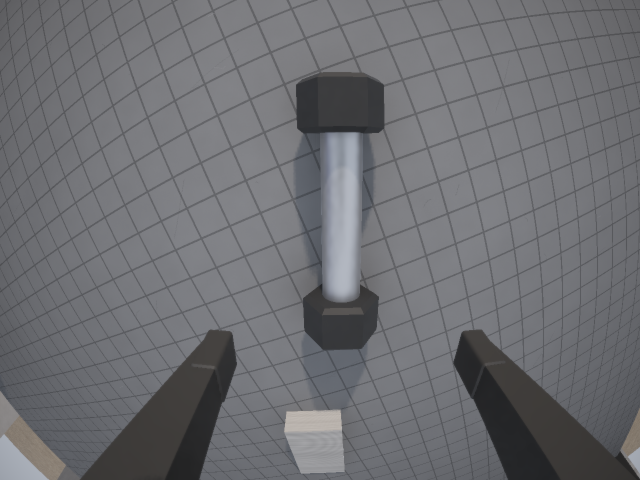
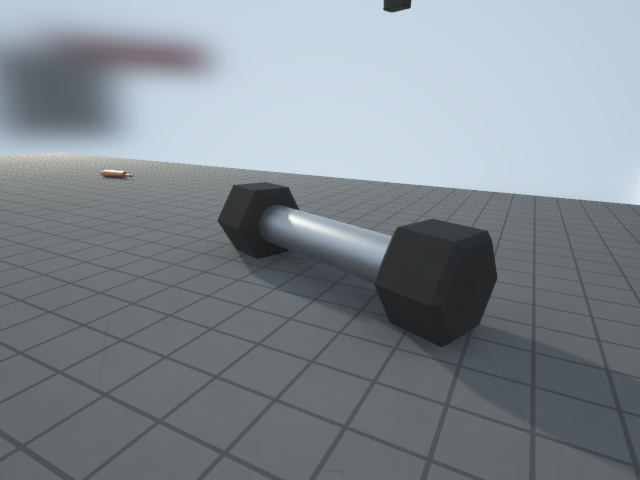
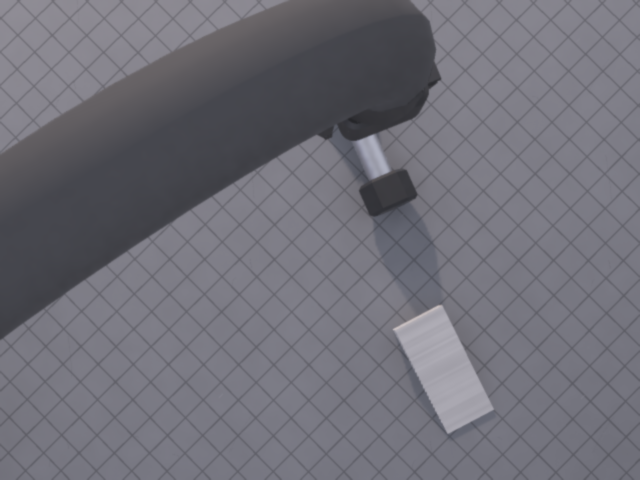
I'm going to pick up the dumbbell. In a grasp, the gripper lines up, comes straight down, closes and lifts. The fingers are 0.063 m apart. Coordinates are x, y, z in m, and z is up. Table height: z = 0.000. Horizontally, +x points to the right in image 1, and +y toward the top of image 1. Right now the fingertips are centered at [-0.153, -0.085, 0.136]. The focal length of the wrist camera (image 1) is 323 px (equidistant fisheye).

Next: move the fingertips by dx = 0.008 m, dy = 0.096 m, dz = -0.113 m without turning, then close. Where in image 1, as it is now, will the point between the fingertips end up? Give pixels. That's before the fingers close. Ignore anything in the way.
[349, 68]

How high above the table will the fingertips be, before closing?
0.023 m

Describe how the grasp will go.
It slips out as the fingers close.

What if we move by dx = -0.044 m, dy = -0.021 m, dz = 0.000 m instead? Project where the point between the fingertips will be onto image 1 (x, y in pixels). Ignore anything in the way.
[207, 397]

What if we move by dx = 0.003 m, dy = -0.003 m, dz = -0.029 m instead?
[351, 308]
